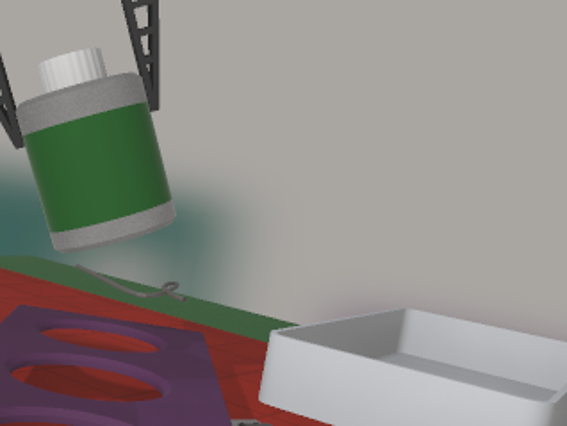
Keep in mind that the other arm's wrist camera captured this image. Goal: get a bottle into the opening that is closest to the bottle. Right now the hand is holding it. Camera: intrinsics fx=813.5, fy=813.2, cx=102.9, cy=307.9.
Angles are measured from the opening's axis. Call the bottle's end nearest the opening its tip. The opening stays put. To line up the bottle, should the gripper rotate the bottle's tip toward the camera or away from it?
Rotate the tip 2.0° toward the camera.

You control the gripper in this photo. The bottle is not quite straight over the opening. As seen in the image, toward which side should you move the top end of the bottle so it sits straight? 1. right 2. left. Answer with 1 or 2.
1
